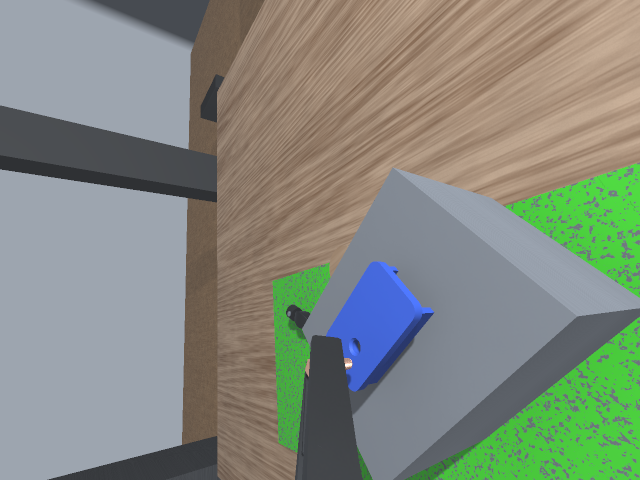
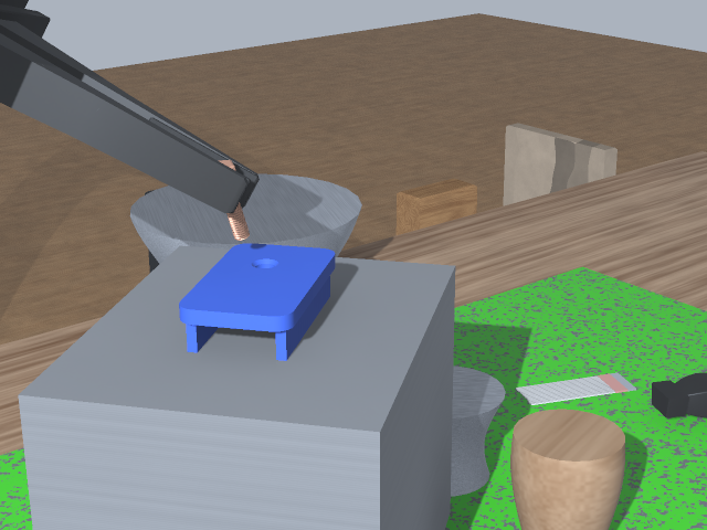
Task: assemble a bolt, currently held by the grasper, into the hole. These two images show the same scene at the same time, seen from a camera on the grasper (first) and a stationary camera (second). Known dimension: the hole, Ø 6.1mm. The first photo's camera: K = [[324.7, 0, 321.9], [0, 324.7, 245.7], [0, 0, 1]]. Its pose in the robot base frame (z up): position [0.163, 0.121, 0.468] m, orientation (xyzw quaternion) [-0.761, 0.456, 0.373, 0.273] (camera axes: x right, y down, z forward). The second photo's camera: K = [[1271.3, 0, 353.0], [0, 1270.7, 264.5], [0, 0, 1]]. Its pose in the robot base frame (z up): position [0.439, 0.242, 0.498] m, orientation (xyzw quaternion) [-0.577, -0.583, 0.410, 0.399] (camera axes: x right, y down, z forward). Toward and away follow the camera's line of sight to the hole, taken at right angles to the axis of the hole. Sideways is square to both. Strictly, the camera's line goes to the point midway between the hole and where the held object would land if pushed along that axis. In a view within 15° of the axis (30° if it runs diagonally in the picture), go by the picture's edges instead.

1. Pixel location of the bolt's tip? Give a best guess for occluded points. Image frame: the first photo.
(347, 363)
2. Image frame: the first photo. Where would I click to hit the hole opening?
(354, 346)
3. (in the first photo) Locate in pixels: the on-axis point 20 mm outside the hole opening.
(319, 351)
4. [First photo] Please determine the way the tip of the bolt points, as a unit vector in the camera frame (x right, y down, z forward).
[0.60, 0.19, 0.77]
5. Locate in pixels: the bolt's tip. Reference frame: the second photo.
(242, 236)
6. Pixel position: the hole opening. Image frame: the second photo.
(265, 263)
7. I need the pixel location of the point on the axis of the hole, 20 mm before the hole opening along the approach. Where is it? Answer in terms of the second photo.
(263, 200)
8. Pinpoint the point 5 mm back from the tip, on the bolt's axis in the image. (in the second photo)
(237, 222)
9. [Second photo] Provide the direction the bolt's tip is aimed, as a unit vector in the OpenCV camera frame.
[0.21, 0.81, 0.55]
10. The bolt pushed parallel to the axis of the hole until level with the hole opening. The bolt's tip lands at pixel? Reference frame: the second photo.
(243, 260)
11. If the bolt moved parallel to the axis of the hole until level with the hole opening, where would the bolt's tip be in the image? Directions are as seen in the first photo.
(361, 361)
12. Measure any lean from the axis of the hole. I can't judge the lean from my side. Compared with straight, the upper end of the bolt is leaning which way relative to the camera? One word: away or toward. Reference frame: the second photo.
toward
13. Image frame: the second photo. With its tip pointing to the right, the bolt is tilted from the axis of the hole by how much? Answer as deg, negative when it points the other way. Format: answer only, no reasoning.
13
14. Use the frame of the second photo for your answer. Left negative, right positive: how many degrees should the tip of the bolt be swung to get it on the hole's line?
-13°
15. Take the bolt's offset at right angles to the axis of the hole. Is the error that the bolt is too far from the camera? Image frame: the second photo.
Yes
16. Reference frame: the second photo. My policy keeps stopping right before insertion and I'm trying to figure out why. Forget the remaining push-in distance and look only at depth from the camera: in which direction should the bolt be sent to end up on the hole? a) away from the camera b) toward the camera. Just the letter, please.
b
